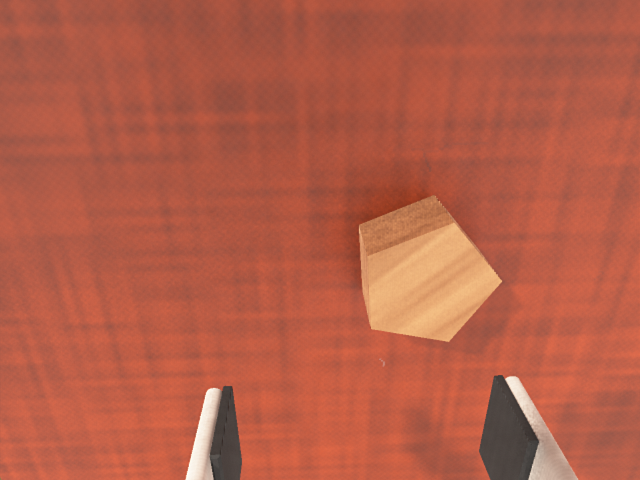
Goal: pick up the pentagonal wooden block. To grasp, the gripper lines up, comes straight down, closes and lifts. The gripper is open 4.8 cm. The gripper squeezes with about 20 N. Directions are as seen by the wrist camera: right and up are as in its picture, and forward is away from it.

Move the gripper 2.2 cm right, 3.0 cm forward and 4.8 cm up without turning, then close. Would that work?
No.

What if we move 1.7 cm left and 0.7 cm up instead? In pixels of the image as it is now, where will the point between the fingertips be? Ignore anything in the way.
(275, 385)

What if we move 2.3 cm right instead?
(482, 419)

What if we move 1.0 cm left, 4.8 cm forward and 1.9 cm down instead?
(315, 421)

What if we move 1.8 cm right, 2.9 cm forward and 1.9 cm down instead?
(421, 449)

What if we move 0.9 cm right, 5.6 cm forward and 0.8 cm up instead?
(376, 326)
